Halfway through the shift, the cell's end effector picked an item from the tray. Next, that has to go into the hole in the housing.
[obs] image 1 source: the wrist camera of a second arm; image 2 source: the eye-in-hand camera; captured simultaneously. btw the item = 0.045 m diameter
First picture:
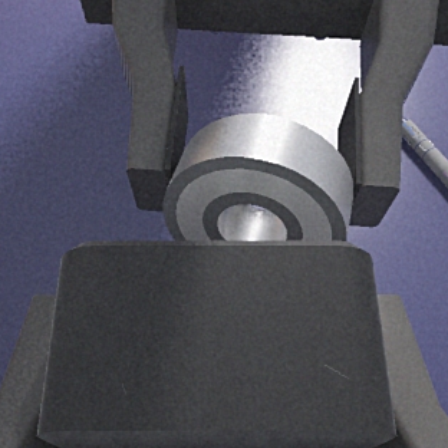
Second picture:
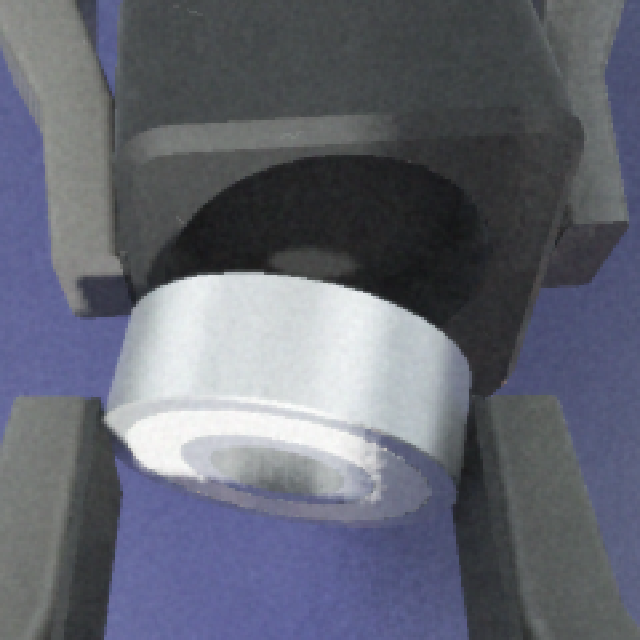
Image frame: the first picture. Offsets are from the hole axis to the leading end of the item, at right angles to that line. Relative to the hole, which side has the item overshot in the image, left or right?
Right
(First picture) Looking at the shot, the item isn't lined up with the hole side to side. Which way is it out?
Right
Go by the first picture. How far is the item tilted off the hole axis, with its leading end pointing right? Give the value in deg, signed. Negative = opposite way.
-14
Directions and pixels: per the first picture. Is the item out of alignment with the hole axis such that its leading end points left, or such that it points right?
Left
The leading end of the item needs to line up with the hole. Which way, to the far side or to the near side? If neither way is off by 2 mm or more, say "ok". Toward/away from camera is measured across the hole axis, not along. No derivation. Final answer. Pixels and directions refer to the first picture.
ok
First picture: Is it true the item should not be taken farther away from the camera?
No
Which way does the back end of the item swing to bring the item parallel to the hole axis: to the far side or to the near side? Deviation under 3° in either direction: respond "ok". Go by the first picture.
Near side
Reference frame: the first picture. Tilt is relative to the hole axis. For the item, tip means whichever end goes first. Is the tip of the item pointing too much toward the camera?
Yes
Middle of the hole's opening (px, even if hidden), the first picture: (227, 291)
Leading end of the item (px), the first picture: (251, 230)
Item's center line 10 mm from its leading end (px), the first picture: (260, 201)
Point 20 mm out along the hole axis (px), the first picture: (226, 216)
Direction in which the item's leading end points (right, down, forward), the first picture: [-0.25, 0.77, -0.58]
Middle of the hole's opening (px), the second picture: (329, 276)
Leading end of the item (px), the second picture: (297, 361)
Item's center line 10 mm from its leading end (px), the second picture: (284, 432)
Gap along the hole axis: 15.4 mm
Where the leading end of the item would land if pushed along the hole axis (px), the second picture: (287, 272)
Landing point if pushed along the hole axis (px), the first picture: (253, 288)
